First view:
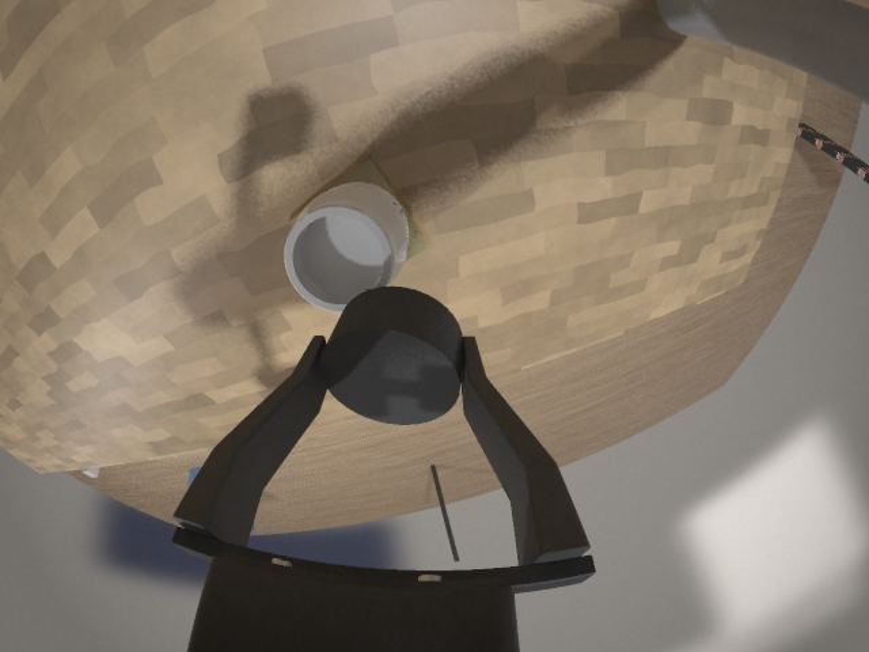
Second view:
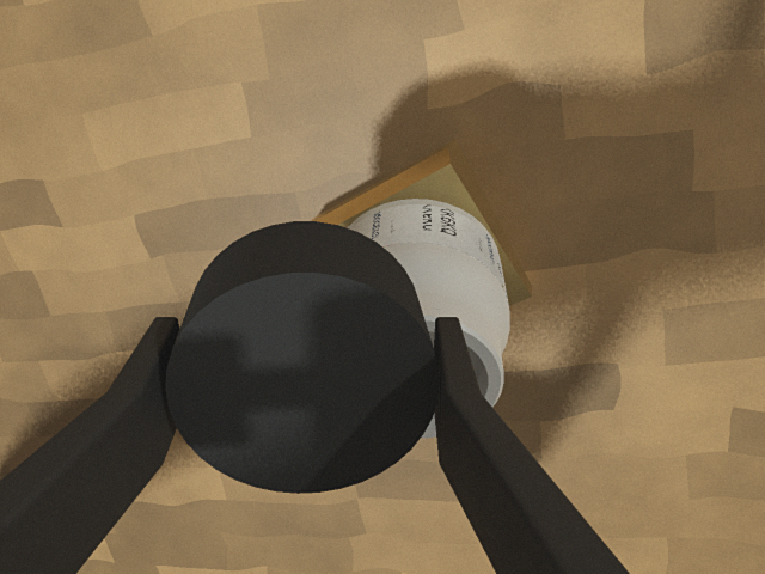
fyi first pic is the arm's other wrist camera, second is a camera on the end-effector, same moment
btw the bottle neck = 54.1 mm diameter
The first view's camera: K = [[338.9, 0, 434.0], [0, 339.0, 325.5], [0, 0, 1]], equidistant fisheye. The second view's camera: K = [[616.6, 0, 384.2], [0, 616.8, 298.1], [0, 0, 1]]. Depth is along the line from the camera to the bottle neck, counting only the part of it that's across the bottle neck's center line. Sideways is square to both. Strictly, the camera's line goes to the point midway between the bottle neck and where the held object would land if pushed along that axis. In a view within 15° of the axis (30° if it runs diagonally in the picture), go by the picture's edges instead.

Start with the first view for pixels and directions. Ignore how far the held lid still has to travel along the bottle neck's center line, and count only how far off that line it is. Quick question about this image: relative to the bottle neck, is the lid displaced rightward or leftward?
It's displaced rightward.
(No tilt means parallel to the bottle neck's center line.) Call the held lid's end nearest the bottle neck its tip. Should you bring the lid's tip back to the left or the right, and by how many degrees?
The left, 4°
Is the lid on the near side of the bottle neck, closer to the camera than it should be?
No
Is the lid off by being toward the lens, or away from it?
Away from the lens, 21.5 mm.
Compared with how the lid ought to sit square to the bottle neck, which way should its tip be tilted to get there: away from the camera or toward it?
Away from the camera
